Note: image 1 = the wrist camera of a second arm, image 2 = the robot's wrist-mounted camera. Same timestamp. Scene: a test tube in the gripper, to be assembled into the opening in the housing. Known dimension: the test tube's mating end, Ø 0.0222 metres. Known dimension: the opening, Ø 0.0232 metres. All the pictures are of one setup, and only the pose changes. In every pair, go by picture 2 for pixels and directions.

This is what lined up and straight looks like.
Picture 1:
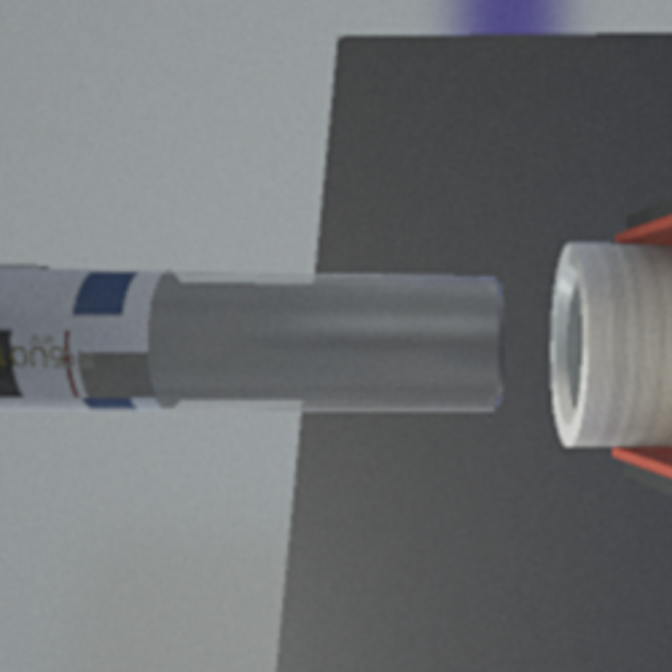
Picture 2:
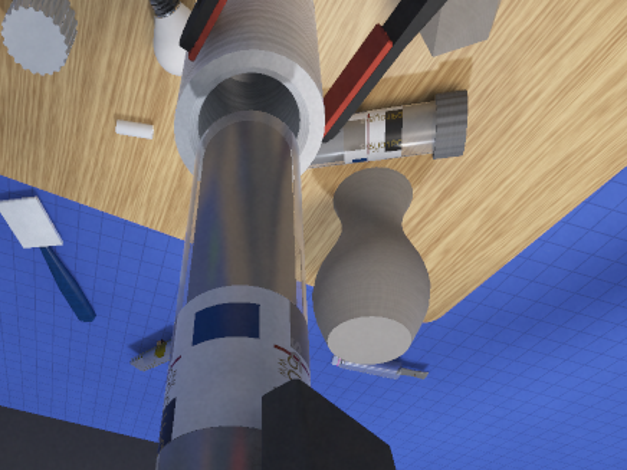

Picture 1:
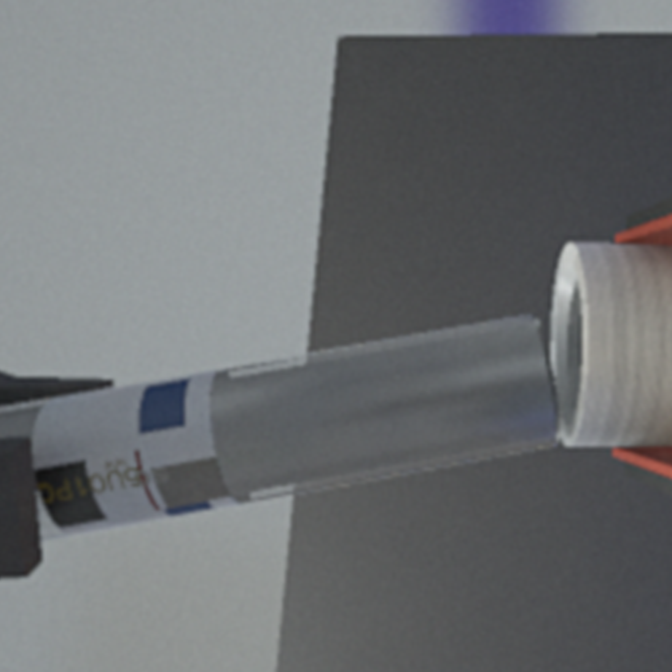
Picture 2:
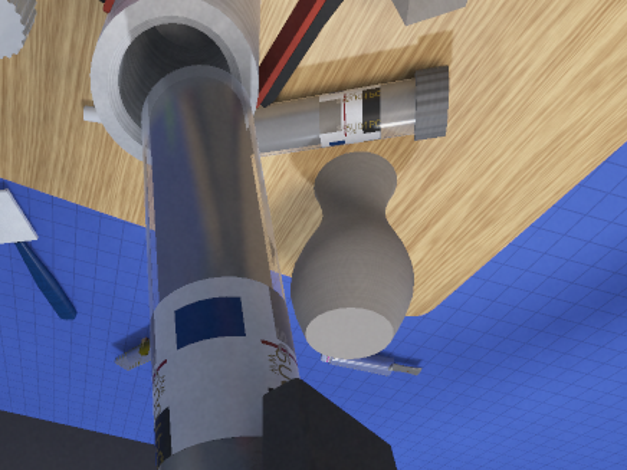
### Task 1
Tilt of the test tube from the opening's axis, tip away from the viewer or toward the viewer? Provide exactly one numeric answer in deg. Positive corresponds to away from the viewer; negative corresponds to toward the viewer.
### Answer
-6
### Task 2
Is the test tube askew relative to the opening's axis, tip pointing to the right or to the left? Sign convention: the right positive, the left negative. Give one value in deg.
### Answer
-9
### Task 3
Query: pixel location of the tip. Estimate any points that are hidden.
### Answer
(196, 117)

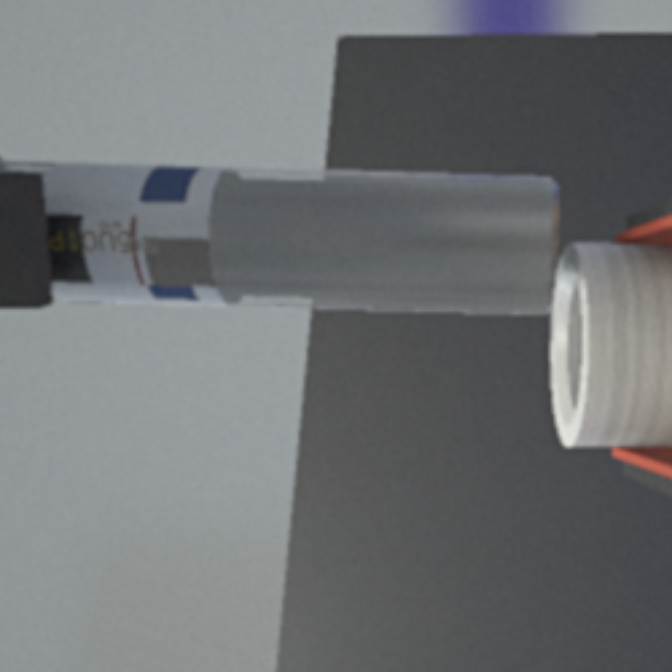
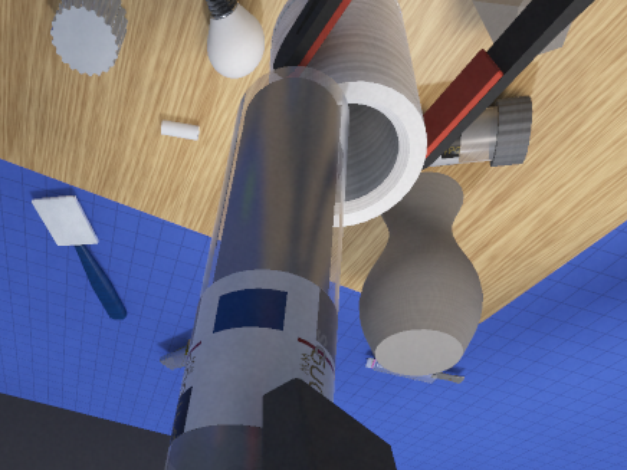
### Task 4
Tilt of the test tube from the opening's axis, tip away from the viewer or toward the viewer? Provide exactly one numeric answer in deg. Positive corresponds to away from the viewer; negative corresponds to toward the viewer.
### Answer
-3
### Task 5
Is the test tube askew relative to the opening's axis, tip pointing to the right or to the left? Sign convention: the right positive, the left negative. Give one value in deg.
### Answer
+4
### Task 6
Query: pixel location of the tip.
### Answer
(292, 119)

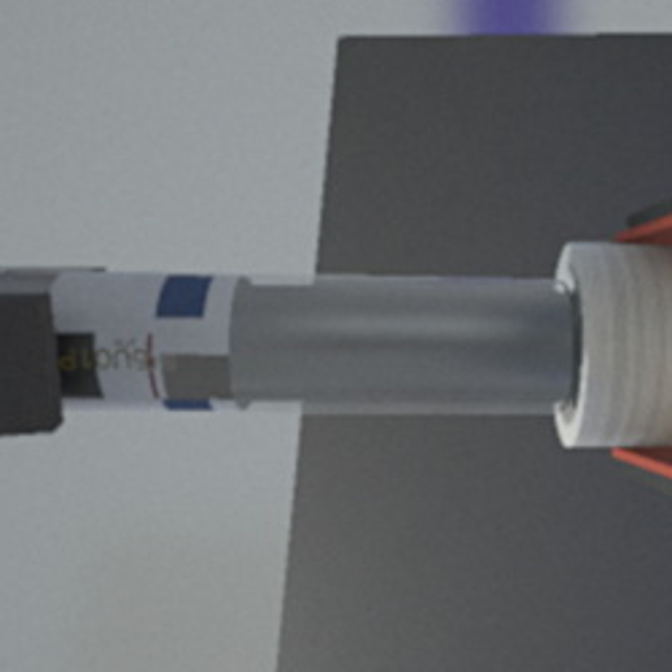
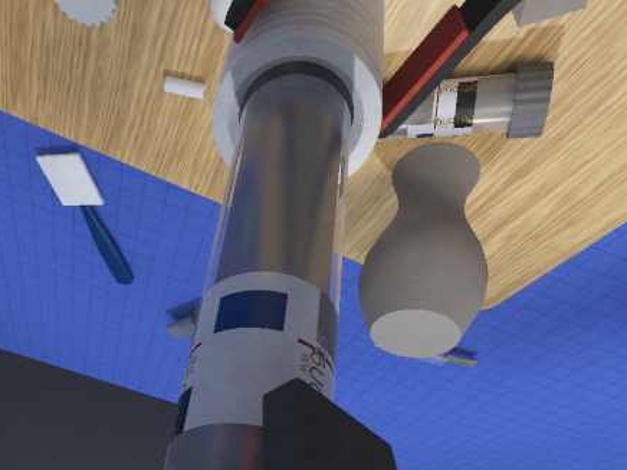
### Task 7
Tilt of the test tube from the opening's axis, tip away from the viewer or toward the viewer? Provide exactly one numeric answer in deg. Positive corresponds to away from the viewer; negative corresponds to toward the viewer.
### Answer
0
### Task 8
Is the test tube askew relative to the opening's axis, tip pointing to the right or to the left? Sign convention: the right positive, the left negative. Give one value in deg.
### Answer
0
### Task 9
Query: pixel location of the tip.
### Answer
(294, 127)
